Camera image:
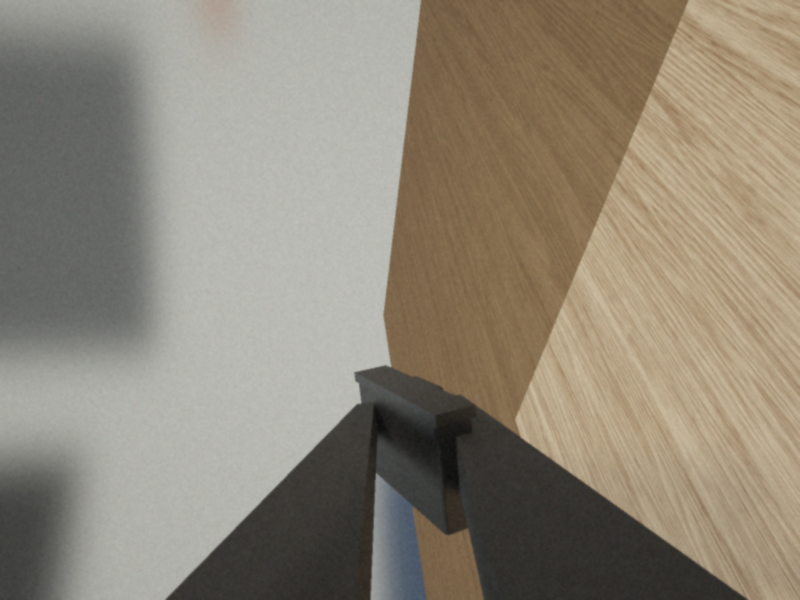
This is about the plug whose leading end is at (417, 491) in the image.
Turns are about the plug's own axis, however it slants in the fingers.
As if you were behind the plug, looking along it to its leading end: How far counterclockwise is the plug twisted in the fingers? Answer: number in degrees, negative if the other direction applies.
25
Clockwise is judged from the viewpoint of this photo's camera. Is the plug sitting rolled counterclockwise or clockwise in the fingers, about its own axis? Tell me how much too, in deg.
counterclockwise, 25°
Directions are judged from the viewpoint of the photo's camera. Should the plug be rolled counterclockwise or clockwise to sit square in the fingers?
clockwise
